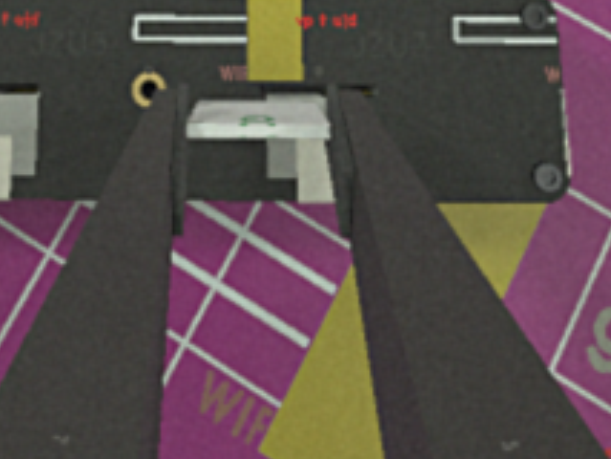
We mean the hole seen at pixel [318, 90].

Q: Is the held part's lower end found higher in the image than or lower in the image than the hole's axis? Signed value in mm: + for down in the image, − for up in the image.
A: 3.1
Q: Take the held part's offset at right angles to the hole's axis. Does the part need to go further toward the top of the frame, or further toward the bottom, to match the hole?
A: Further toward the top
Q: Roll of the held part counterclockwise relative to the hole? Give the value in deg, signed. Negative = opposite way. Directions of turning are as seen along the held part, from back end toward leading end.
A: 0.0
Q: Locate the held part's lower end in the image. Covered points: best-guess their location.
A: (256, 107)
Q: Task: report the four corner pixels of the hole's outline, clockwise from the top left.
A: (260, 84), (377, 84), (377, 97), (260, 96)
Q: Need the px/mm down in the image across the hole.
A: 5.0
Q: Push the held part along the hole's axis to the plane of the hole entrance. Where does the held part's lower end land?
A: (256, 105)
